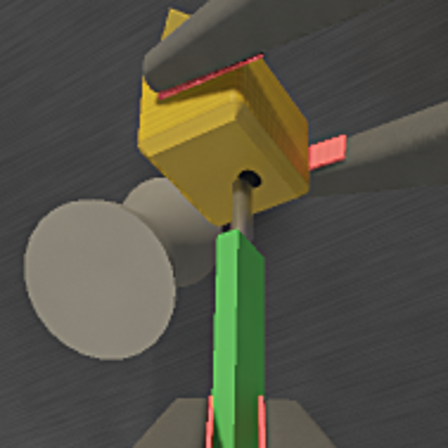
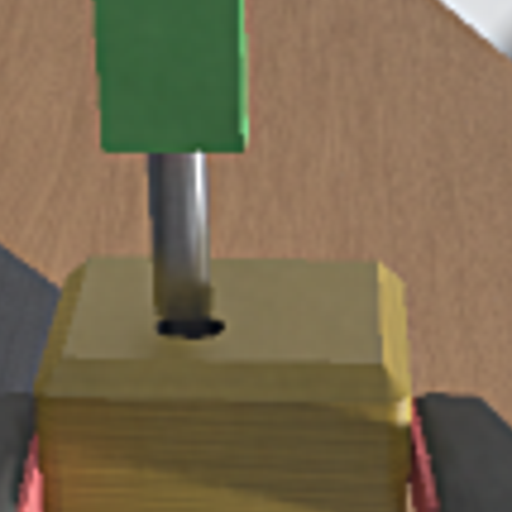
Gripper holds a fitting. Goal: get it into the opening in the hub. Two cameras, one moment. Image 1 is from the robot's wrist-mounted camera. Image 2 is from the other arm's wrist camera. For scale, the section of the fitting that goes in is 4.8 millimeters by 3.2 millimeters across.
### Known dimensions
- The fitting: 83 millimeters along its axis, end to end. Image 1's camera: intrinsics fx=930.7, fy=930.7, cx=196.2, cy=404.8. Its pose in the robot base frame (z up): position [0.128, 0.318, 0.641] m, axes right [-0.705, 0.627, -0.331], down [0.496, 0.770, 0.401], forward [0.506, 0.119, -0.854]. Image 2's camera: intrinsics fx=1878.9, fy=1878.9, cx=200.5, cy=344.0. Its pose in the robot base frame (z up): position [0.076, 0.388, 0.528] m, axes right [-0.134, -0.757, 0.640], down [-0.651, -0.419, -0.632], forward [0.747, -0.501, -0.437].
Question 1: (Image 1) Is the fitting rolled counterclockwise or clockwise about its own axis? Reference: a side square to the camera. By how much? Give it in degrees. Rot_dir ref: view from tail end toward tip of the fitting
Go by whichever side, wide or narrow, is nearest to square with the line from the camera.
Unclear from this view: probably between 2 degrees clockwise and 33 degrees counterclockwise. I'd look again from closer, or from another side.

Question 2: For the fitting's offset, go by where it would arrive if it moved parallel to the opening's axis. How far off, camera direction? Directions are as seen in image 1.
1.6 mm too far from the camera.

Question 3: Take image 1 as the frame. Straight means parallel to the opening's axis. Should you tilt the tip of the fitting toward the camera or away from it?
away

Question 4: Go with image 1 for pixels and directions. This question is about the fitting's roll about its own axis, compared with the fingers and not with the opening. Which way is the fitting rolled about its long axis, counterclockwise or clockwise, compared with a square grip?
Counterclockwise

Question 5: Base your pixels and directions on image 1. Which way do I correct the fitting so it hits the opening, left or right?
right

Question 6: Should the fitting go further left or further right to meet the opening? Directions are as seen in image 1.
right
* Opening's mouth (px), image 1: (249, 179)
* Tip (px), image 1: (242, 185)
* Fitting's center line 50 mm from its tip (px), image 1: (238, 412)
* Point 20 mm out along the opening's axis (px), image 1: (249, 261)
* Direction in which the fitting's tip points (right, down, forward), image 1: [0.04, -0.91, 0.42]
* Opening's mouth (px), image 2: (189, 327)
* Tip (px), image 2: (183, 313)
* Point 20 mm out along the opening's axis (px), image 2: (185, 94)
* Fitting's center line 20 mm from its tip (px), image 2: (172, 80)
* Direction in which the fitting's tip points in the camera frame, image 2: [0.04, 0.90, 0.44]
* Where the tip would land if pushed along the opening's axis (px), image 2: (183, 315)
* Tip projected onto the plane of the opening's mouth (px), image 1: (242, 184)
